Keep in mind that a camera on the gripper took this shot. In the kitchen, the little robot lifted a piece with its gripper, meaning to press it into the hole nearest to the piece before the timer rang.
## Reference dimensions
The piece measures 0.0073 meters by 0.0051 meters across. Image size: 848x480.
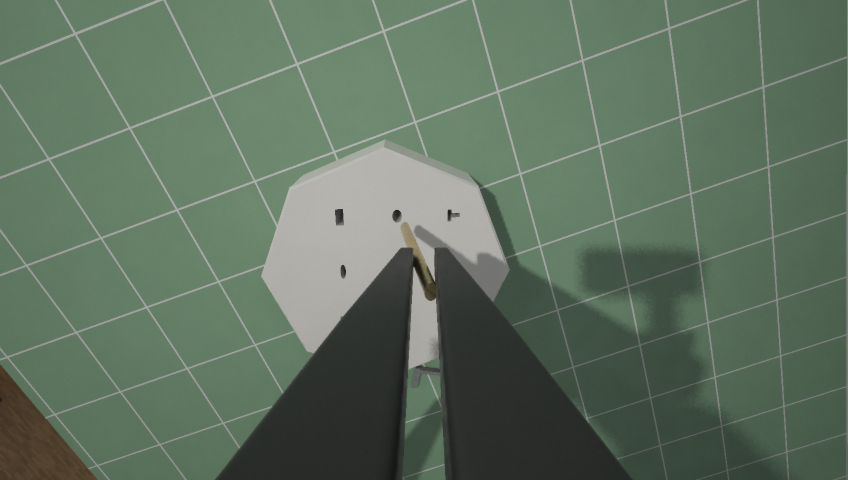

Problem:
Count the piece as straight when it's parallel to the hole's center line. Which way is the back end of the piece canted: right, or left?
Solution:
It's canted right.

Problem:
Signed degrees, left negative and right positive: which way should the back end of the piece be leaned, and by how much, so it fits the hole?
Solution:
-6°

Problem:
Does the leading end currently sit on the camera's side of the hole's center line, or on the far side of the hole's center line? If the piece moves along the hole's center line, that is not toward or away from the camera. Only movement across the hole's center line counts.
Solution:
Far side

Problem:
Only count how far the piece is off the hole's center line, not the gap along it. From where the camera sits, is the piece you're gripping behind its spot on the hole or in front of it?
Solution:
Behind

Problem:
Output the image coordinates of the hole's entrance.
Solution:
[397, 216]

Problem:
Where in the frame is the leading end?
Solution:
[405, 228]

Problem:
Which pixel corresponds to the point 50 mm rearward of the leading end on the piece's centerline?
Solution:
[420, 265]

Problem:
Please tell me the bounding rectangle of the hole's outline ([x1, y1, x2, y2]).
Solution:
[392, 209, 401, 222]

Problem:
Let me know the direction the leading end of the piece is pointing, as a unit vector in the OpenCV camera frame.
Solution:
[-0.17, -0.33, 0.93]

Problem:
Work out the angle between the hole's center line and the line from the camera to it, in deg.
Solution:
16°

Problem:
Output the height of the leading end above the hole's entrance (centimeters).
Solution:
1.75 cm

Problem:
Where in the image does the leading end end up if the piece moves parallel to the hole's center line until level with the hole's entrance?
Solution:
[404, 219]

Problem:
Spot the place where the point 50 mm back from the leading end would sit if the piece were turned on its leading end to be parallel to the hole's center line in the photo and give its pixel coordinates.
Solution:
[407, 265]
